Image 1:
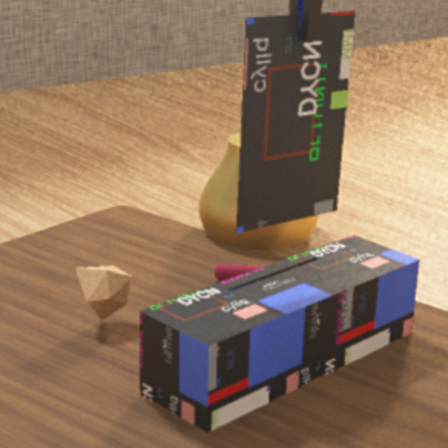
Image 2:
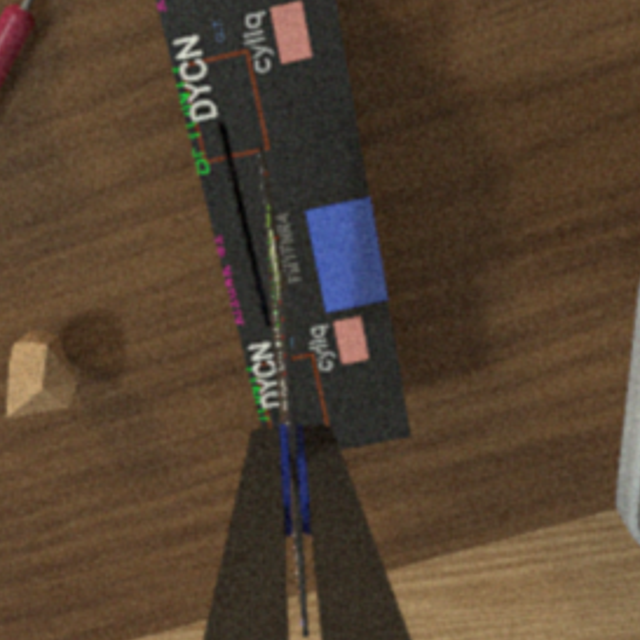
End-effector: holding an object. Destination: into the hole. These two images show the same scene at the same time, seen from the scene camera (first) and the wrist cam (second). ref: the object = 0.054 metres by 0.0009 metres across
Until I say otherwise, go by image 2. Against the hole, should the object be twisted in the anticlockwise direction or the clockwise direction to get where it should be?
anticlockwise
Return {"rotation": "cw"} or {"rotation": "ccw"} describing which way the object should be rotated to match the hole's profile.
{"rotation": "ccw"}
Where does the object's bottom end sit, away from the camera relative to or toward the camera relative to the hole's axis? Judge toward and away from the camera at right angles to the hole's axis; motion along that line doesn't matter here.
Toward
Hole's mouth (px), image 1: (275, 273)
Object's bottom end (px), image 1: (288, 221)
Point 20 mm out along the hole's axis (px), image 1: (277, 230)
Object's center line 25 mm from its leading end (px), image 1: (292, 164)
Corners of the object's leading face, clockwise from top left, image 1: (238, 232), (333, 211), (334, 211), (239, 232)
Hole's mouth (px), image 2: (246, 230)
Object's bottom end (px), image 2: (268, 258)
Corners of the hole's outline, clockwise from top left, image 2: (218, 127), (225, 125), (271, 324), (265, 325)
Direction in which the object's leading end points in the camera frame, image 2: [-0.01, -0.38, 0.92]
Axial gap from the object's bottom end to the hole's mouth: 25 mm
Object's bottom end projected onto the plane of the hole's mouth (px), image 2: (266, 223)
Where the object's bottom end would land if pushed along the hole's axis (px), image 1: (285, 276)
